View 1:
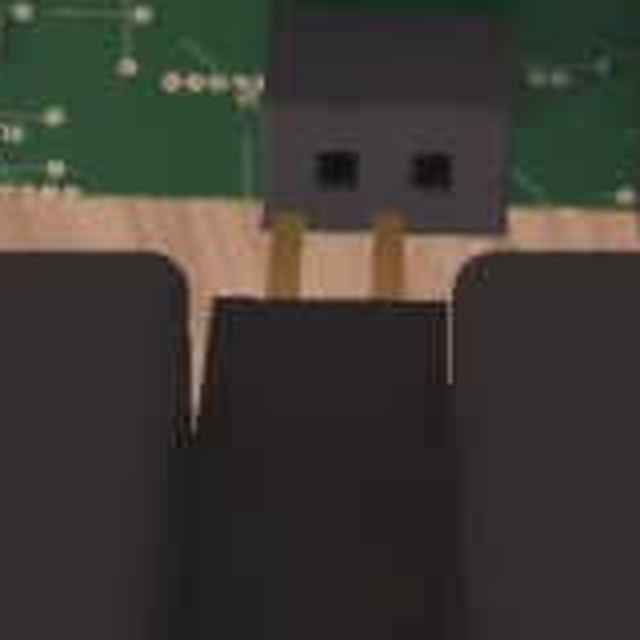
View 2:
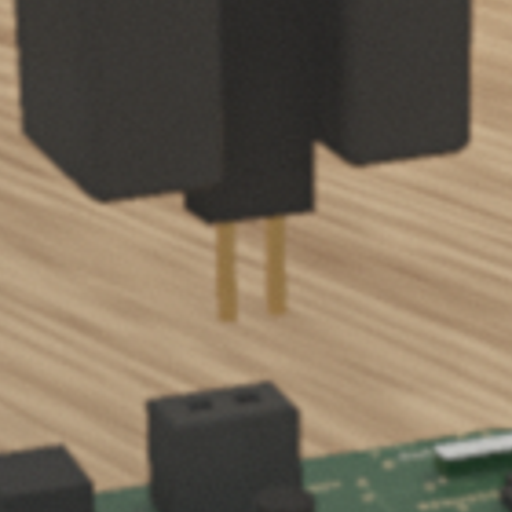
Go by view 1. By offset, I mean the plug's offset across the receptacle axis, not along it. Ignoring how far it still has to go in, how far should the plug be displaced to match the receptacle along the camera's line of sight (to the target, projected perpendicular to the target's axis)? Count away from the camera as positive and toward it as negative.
+2 mm
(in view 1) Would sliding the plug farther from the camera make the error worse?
No
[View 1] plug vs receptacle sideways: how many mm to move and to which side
2 mm, right
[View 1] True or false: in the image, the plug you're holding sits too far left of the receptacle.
True
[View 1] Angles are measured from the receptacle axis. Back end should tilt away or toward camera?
toward
